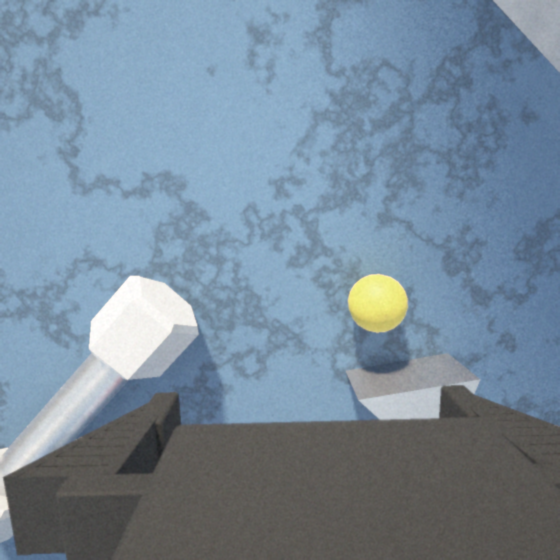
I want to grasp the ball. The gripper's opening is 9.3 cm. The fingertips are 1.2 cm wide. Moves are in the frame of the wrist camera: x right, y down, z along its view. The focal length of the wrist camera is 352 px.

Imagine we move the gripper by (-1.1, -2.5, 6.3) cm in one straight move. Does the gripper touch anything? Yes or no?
Yes
